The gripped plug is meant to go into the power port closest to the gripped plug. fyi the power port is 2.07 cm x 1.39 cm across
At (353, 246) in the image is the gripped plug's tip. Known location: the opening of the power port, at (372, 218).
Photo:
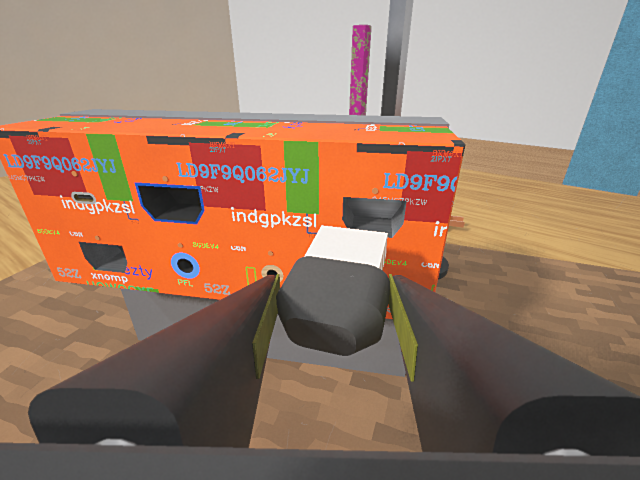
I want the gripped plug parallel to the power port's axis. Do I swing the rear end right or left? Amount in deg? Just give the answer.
7 deg right
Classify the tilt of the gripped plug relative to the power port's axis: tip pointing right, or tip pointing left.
Right
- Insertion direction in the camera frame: [0.17, -0.46, 0.87]
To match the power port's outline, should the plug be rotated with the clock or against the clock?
with
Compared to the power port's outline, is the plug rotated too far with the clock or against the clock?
against
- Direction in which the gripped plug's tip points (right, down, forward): [0.30, -0.56, 0.77]
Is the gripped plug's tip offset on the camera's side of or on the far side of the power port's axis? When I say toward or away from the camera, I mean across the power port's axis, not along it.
Far side
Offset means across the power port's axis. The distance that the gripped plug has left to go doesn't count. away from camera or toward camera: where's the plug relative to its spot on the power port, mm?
away from camera, 5 mm
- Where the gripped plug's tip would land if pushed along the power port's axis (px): (356, 228)
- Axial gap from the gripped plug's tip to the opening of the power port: 13 mm
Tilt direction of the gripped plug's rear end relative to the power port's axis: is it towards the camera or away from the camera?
Away
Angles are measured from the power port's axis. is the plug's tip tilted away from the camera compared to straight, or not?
no
